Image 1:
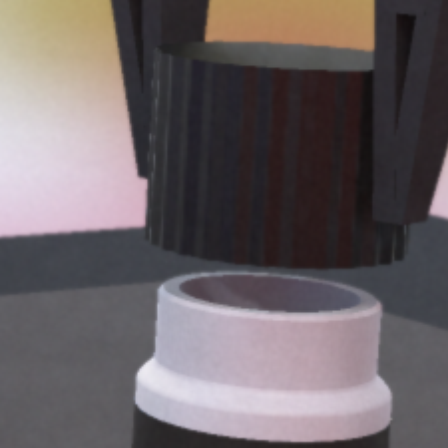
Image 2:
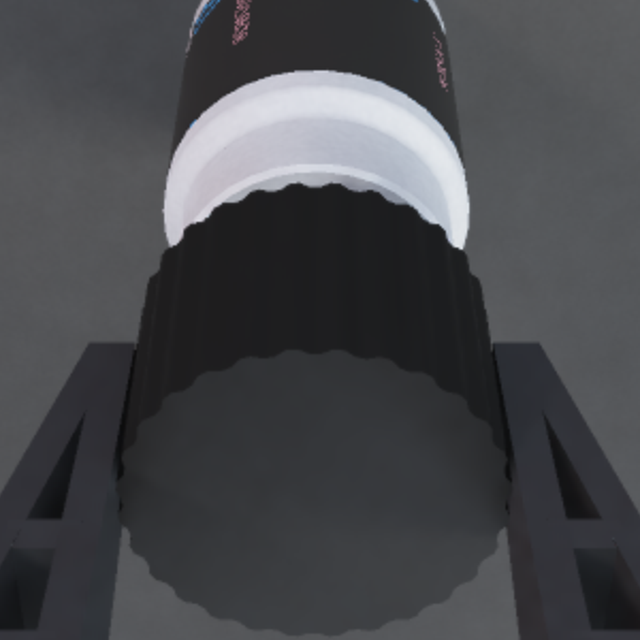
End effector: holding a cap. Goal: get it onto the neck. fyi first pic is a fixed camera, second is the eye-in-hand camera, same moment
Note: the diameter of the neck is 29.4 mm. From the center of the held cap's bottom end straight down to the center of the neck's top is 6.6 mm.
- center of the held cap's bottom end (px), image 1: [275, 244]
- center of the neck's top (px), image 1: [269, 293]
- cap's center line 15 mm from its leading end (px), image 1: [281, 131]
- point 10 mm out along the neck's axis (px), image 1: [274, 218]
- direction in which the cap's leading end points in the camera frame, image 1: [-0.04, 0.99, 0.12]
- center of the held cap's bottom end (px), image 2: [314, 327]
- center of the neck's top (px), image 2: [315, 286]
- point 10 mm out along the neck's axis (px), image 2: [315, 347]
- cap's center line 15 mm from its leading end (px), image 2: [314, 426]
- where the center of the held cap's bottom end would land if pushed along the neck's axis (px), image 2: [314, 289]
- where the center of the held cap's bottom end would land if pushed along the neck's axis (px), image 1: [271, 292]
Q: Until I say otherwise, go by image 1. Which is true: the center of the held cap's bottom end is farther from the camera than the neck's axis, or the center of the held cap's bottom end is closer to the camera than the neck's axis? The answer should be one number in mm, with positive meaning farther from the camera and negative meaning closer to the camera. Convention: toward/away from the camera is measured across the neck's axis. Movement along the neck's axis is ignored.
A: 0.1
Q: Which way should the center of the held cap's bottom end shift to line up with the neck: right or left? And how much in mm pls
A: 0.3 mm left
